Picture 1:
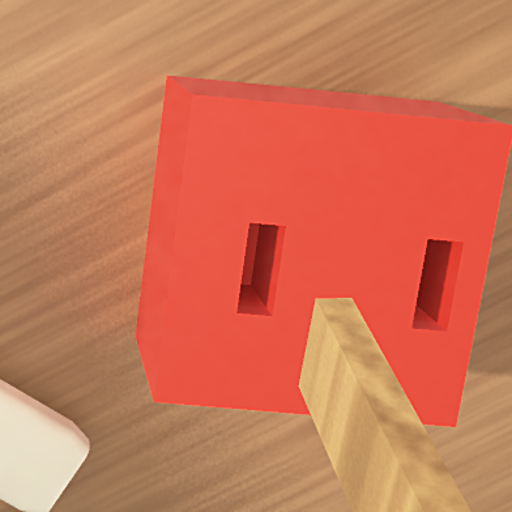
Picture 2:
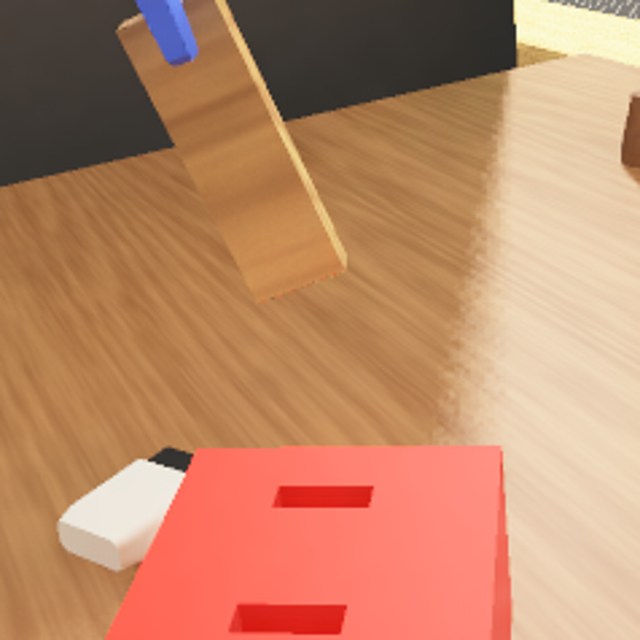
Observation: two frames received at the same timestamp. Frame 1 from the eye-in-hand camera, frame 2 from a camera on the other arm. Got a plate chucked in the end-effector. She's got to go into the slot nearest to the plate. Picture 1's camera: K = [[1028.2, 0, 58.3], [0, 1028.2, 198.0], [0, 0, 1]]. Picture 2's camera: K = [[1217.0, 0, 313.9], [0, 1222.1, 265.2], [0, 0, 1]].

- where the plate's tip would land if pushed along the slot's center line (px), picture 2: (330, 496)
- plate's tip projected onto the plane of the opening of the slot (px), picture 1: (261, 263)
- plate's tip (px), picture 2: (302, 280)
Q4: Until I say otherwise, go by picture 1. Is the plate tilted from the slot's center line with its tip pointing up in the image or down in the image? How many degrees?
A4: up, 18°
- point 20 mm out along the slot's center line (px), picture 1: (283, 299)
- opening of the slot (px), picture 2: (323, 496)
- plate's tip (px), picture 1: (324, 342)
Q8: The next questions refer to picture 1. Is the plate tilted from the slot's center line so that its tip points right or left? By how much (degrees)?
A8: left, 3°
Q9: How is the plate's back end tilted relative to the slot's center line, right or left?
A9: right
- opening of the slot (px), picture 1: (261, 269)
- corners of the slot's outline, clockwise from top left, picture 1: (249, 222), (286, 225), (272, 316), (236, 313)
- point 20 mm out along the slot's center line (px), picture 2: (311, 410)
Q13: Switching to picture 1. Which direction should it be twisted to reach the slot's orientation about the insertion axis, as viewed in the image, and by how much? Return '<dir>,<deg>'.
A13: clockwise,4
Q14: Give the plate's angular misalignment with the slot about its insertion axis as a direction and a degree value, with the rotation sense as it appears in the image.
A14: anticlockwise 4 deg
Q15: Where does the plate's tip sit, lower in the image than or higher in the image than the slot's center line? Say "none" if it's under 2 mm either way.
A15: none
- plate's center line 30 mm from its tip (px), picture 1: (388, 474)
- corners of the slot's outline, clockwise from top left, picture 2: (279, 486), (374, 485), (369, 507), (271, 507)
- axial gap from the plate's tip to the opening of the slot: 47.8 mm
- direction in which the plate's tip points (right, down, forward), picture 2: [0.41, 0.83, 0.37]
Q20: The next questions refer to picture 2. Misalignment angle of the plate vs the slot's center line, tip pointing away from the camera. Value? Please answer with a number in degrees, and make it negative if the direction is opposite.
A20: +1
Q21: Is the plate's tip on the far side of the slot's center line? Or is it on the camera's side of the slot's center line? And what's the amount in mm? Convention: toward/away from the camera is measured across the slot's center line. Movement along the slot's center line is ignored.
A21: camera's side, 0.3 mm
